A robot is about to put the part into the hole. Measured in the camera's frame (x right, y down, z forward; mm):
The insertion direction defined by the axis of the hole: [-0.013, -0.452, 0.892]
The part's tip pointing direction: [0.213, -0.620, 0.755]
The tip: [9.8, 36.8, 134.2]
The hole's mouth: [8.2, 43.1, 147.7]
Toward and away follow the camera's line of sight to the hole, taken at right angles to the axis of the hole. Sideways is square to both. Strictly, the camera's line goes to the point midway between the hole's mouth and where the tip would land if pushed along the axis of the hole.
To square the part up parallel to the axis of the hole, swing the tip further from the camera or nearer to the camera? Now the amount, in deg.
Further, 11°
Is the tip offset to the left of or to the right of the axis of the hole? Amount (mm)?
Right, 3 mm
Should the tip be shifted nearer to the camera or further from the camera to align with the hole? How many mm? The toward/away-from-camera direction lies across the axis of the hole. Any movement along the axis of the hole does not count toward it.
Further, 12 mm
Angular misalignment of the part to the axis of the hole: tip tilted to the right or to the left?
Right
